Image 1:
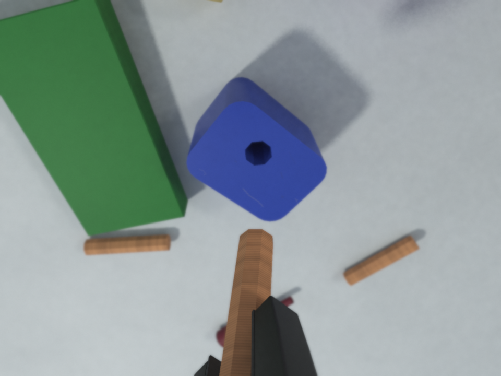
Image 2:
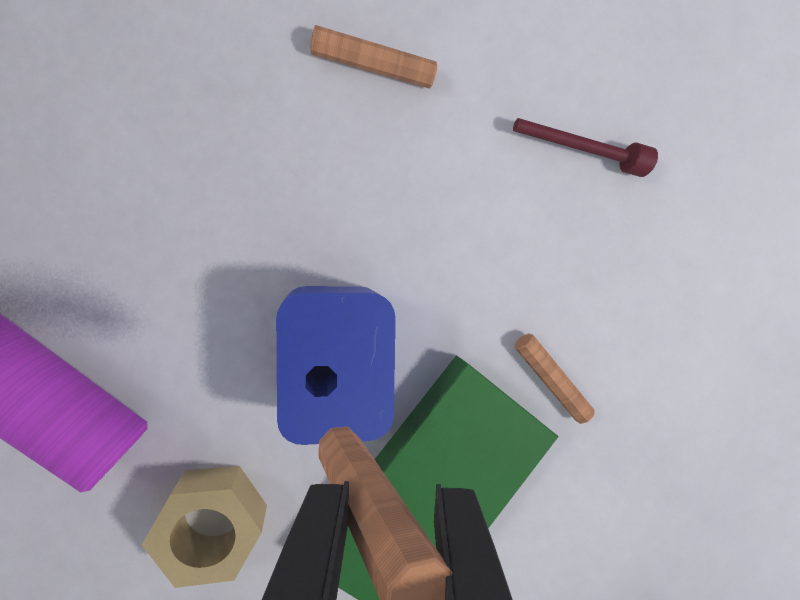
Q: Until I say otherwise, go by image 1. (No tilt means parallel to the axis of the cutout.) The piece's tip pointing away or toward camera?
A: toward

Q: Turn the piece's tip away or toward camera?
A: away

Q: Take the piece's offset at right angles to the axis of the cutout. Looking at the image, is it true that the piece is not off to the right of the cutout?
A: Yes

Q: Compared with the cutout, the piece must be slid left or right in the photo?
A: Right

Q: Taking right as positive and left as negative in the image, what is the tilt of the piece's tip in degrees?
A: 7.4°

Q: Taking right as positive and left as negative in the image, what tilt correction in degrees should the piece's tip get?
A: -7.4°

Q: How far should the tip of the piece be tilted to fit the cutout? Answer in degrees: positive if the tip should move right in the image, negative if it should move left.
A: -7.4°

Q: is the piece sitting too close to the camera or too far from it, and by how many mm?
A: too far from the camera, 1.6 mm
